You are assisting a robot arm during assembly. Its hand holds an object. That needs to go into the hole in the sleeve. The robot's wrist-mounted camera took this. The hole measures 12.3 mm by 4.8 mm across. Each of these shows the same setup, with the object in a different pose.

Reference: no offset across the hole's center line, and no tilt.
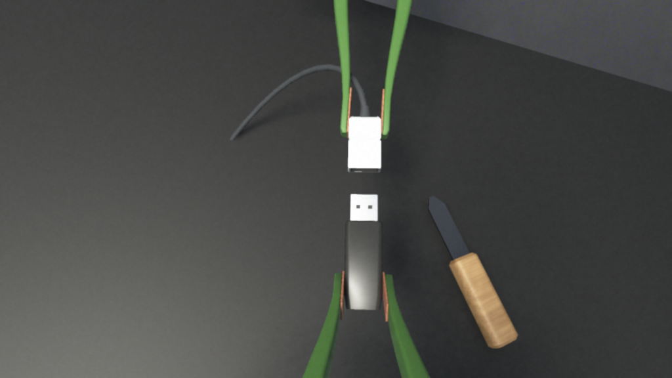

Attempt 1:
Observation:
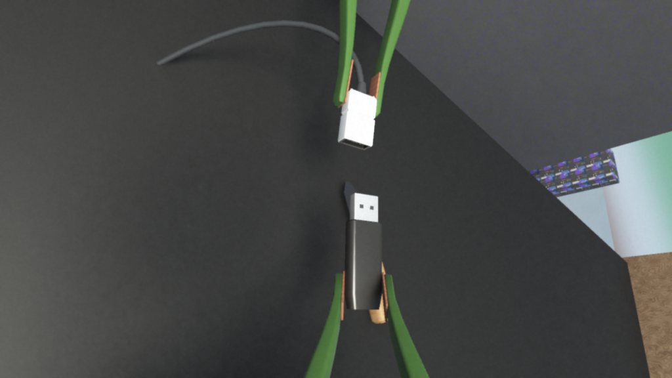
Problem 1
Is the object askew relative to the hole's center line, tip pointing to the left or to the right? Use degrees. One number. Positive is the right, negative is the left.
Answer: -5.1
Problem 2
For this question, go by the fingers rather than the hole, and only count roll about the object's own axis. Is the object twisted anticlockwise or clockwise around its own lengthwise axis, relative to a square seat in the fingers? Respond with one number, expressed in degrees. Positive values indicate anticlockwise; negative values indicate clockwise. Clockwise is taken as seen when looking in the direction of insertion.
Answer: -29.3

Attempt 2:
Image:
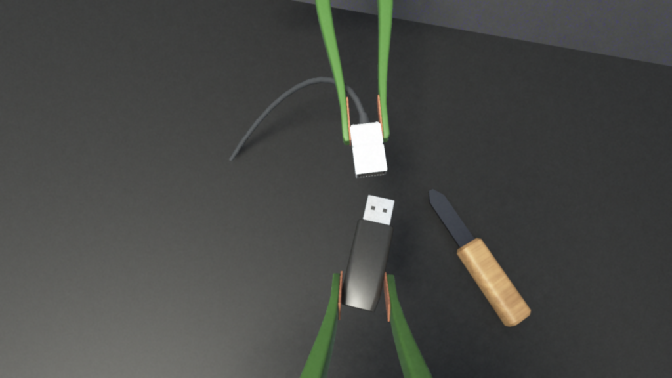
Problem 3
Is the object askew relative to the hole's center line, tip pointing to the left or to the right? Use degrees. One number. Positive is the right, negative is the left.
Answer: +19.1
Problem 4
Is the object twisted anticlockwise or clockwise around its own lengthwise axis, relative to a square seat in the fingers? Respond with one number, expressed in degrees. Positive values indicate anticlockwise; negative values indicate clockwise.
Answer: -0.2

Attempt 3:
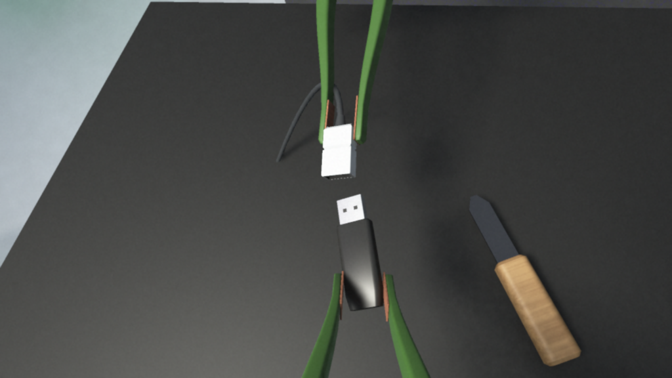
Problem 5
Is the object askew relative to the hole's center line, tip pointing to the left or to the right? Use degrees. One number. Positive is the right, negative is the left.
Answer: -9.6
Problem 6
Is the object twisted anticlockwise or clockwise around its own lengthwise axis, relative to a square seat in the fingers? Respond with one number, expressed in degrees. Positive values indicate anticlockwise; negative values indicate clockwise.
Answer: +23.3

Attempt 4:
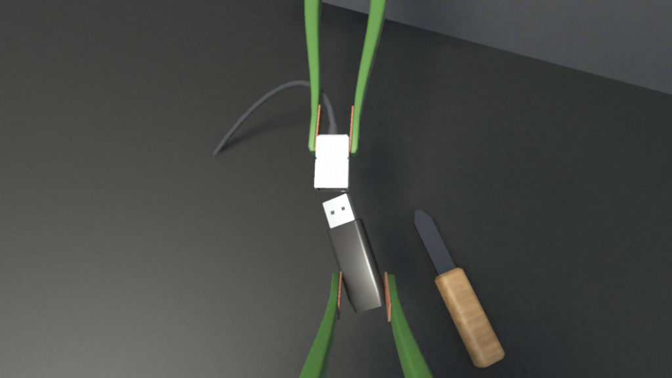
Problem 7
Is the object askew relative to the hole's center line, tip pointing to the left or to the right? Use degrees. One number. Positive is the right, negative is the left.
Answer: -19.3
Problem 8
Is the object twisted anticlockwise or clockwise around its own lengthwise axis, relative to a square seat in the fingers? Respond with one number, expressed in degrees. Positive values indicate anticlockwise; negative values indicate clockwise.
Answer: +21.6

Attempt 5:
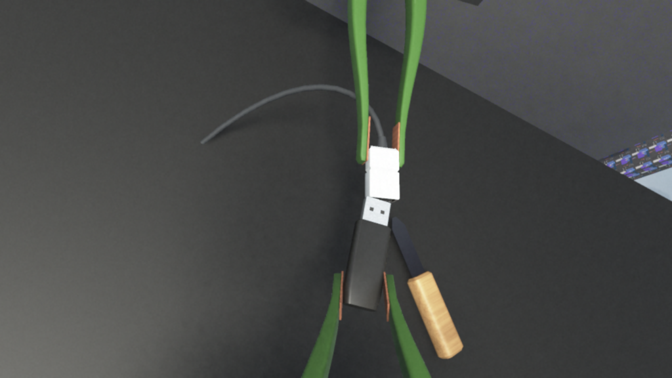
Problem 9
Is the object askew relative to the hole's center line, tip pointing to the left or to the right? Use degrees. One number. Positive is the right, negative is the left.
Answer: +8.6
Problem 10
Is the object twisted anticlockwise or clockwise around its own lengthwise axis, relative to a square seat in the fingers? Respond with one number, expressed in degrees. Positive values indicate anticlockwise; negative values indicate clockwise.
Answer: -17.0

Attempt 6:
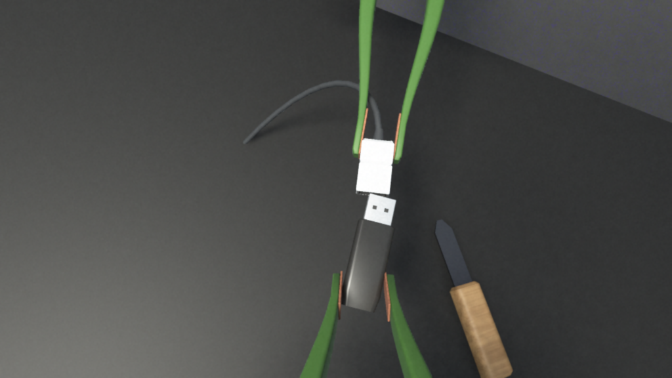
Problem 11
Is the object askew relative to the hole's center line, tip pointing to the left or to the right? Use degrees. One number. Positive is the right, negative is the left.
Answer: +6.4
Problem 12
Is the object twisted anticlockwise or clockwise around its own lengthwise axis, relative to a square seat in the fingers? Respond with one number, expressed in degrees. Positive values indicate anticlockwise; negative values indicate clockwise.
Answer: -6.7

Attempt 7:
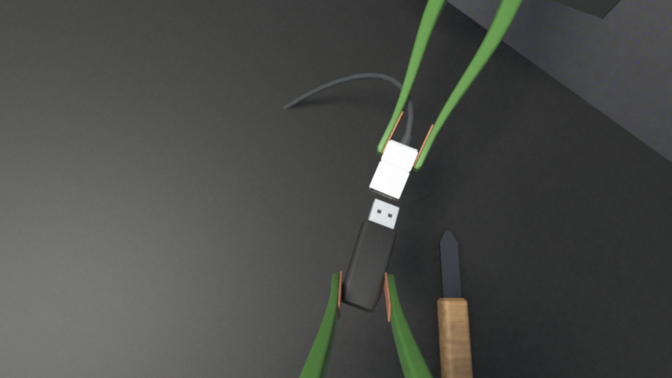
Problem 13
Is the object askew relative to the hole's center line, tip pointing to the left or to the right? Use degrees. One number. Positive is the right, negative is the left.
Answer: -5.4
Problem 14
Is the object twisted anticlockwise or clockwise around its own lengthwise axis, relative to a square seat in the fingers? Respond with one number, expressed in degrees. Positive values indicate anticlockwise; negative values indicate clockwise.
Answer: -12.9
